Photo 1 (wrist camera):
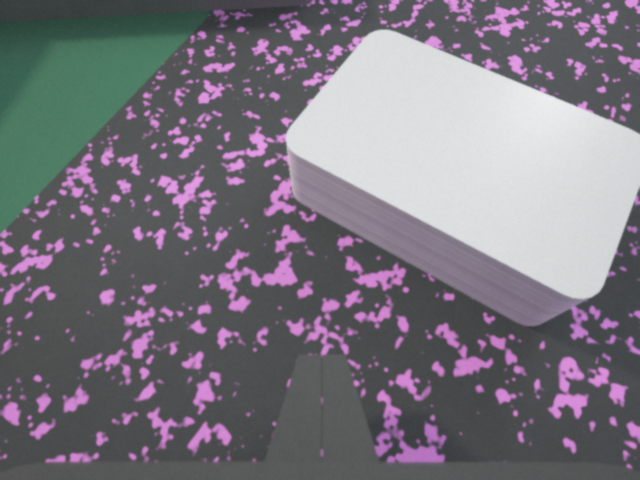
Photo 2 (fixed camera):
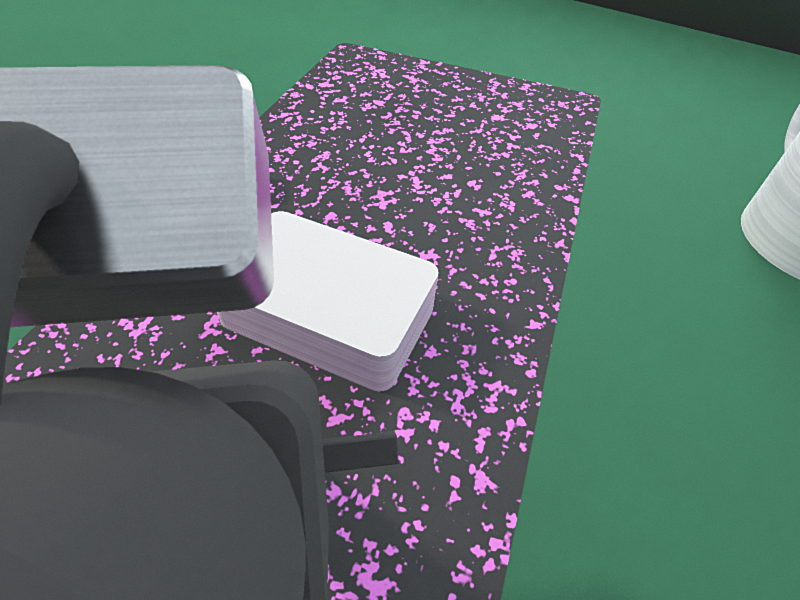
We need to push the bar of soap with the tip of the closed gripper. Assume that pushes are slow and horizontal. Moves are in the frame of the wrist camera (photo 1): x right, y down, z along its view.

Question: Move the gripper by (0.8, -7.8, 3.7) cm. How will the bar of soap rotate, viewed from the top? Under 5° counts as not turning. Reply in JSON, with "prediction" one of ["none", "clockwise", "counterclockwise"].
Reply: {"prediction": "clockwise"}

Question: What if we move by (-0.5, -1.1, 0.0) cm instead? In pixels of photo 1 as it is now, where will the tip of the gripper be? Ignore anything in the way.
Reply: (300, 334)

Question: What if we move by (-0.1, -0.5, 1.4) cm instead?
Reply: (317, 342)

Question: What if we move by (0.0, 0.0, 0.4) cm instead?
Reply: (321, 372)

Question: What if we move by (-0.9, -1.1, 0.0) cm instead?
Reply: (288, 335)

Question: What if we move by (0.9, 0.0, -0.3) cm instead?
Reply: (358, 381)
